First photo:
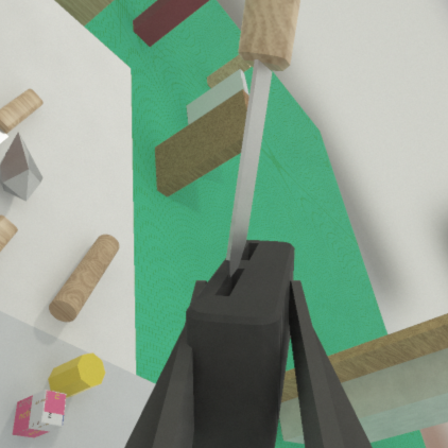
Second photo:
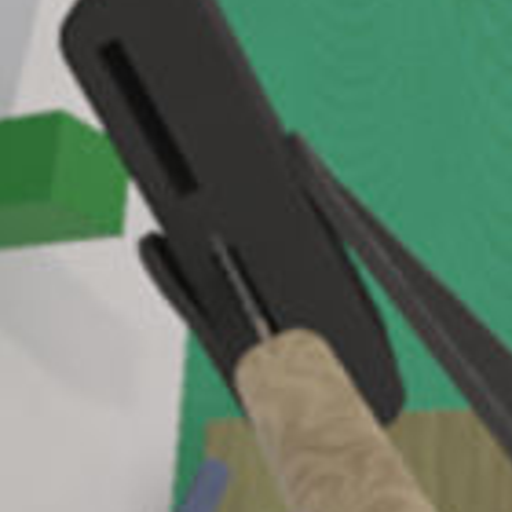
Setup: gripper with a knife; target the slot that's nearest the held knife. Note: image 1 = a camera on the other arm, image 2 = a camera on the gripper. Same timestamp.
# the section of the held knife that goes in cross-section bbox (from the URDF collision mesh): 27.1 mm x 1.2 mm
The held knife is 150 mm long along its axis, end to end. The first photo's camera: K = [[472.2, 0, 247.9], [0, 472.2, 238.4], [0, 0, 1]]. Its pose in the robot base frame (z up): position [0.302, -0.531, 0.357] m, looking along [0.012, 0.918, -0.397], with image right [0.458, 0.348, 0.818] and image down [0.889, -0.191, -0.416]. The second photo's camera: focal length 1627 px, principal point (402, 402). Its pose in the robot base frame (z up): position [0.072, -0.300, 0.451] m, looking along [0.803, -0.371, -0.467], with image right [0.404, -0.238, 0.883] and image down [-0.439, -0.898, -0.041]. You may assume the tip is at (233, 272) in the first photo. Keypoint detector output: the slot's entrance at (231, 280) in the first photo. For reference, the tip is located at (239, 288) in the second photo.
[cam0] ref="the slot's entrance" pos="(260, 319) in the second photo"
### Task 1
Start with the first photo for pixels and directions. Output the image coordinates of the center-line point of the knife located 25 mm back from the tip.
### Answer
(244, 200)
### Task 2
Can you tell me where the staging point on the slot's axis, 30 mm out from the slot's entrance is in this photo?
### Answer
(232, 189)
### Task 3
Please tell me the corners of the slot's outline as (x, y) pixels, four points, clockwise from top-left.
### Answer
(232, 268), (244, 268), (229, 296), (214, 295)
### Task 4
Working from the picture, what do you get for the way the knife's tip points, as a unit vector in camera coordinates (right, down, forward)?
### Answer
[-0.15, 0.96, 0.24]
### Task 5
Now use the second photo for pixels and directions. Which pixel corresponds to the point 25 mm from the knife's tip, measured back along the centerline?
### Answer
(258, 323)
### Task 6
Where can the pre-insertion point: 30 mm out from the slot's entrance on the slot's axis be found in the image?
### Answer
(264, 374)
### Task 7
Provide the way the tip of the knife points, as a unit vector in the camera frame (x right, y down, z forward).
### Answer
[-0.22, -0.31, 0.92]
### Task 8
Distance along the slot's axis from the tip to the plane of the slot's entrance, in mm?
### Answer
0.8 mm
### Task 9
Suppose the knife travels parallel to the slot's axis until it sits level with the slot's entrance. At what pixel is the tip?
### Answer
(239, 287)
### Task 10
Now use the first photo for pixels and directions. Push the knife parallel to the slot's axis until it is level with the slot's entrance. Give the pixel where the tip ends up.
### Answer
(233, 274)
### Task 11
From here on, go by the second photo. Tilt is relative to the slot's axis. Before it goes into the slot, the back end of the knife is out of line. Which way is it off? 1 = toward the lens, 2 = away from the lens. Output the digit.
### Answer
1
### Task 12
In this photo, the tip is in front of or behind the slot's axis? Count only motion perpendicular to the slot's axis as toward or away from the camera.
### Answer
in front
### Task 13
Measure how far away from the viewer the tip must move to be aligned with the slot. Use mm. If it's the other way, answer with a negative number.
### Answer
6.6
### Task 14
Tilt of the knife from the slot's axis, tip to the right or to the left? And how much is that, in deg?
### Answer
7 degrees left
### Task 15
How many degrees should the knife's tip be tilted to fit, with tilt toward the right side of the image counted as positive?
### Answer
7°
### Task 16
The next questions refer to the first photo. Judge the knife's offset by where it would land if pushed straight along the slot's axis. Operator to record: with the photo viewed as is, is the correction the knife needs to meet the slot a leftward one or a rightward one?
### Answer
Leftward
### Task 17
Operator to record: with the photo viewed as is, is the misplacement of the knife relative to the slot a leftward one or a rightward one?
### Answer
Rightward
